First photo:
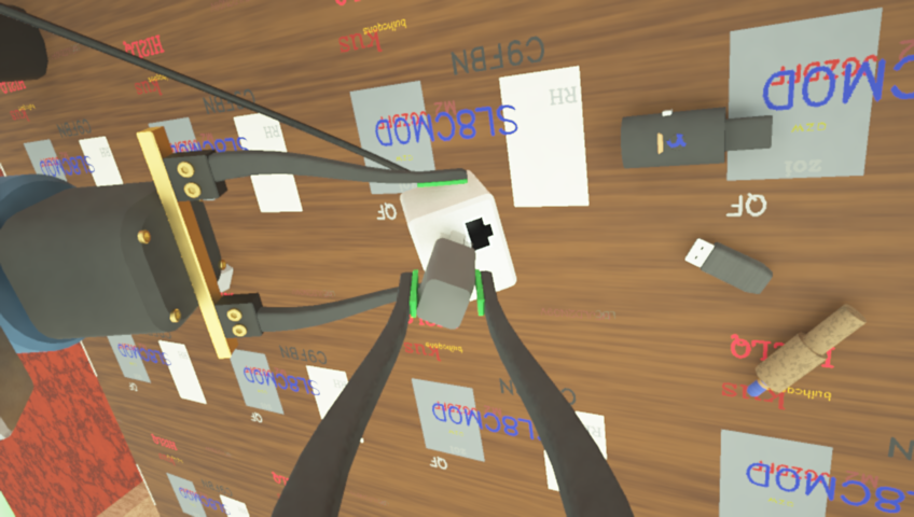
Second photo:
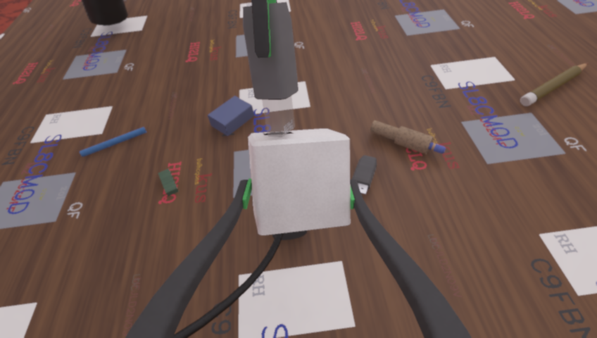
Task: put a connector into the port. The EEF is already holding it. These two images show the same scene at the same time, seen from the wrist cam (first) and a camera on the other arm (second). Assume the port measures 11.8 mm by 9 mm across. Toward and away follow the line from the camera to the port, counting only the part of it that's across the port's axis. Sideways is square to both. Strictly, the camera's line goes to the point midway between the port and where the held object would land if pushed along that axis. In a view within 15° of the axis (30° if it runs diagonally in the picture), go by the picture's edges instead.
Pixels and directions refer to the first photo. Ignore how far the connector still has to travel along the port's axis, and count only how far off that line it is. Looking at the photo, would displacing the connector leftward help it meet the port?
No
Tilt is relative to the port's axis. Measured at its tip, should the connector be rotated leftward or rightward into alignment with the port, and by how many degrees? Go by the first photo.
Leftward, 11°
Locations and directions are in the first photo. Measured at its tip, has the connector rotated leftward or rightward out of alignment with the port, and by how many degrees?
Rightward, 11°
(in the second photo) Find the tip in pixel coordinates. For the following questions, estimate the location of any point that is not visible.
(281, 131)
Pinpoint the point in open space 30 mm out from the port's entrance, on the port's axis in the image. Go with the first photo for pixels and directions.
(499, 268)
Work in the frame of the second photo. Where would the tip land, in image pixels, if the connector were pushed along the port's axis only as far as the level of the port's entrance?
(282, 136)
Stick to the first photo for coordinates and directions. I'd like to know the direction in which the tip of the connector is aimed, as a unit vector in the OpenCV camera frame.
[0.05, -0.36, 0.93]
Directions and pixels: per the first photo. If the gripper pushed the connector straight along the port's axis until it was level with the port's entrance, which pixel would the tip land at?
(452, 244)
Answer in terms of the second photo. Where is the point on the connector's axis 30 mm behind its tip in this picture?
(271, 54)
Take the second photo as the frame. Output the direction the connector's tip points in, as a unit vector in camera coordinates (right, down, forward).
[0.10, 0.89, 0.44]
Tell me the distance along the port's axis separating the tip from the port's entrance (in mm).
1.7 mm
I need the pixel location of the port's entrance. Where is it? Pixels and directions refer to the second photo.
(278, 133)
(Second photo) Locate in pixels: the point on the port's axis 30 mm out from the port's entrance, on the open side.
(274, 61)
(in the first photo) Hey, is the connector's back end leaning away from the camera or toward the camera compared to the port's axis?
Toward
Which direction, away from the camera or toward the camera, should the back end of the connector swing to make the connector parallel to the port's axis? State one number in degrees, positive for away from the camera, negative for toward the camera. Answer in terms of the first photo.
8
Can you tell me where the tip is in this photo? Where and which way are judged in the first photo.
(453, 245)
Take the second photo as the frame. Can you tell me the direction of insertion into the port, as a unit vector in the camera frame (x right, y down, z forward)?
[0.04, 0.98, 0.22]
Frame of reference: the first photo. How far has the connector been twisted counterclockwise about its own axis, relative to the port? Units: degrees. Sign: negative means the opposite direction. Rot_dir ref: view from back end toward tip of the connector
54
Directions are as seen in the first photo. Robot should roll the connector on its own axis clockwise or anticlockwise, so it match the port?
clockwise
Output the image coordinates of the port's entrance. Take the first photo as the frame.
(477, 234)
